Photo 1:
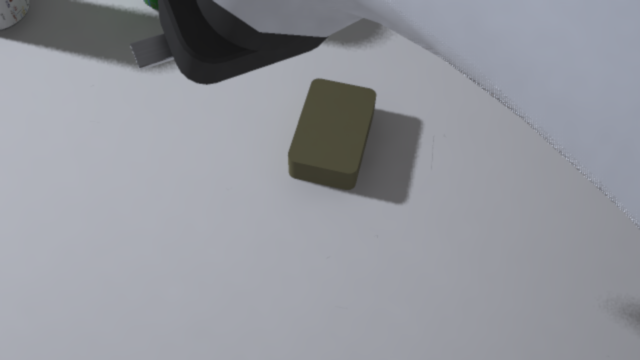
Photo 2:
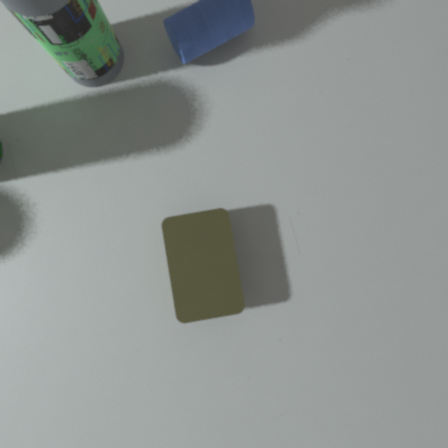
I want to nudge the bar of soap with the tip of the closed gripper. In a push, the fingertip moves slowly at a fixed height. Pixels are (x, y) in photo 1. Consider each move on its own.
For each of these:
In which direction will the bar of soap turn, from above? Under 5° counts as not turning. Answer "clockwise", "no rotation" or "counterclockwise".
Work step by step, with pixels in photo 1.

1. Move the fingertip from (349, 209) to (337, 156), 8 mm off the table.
Center of mass: (332, 132)
Looking along the push, its line passes 1 mm right of the center of mass.
That leaves almost no lever to turn it.
Answer: no rotation

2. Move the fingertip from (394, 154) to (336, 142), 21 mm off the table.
Center of mass: (332, 132)
Looking along the push, its line passes 14 mm left of the center of mass.
Pushing on the left turns it clockwise.
Answer: clockwise

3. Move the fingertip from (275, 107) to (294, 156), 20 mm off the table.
Center of mass: (332, 132)
Looking along the push, its line passes 41 mm right of the center of mass.
Pushing on the right turns it counterclockwise.
Answer: counterclockwise

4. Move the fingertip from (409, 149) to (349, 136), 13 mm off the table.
Center of mass: (332, 132)
The line of the push goes through the center of mass.
That leaves almost no lever to turn it.
Answer: no rotation

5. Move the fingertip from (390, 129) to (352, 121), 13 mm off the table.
Center of mass: (332, 132)
Looking along the push, its line passes 17 mm right of the center of mass.
Pushing on the right turns it counterclockwise.
Answer: counterclockwise
